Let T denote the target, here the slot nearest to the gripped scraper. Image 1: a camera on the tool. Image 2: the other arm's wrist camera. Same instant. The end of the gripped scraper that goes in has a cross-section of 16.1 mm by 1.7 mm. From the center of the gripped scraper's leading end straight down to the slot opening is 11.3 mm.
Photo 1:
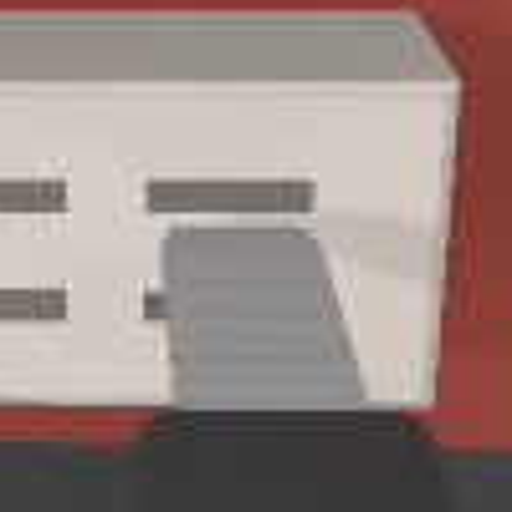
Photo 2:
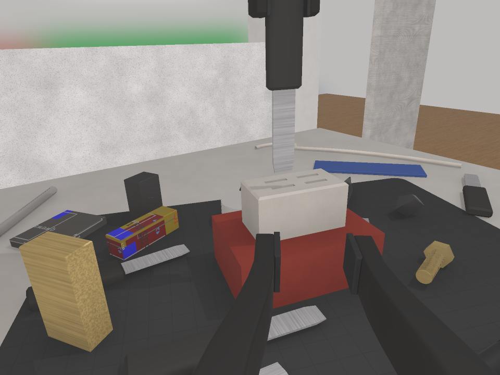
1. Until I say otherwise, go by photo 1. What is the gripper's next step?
It's lined up and straight, so slide it straight in.
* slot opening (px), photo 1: [230, 196]
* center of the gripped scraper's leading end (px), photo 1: [236, 228]
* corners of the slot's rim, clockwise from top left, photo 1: [146, 179], [315, 180], [313, 213], [146, 212]
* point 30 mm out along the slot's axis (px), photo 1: [248, 289]
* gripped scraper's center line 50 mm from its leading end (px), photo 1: [273, 418]
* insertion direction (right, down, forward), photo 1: [0.06, -0.39, 0.92]
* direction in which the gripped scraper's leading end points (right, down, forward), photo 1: [0.06, -0.39, 0.92]
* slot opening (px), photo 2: [283, 186]
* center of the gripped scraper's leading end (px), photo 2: [283, 172]
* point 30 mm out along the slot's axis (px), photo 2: [283, 146]
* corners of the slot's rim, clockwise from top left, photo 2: [270, 187], [293, 183], [295, 185], [272, 189]
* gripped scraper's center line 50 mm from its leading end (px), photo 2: [283, 100]
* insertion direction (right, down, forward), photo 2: [0.03, 0.92, 0.38]
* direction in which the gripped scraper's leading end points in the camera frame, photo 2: [0.03, 0.92, 0.38]
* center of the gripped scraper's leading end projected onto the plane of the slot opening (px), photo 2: [283, 186]
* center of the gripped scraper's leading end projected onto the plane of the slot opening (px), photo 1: [230, 196]
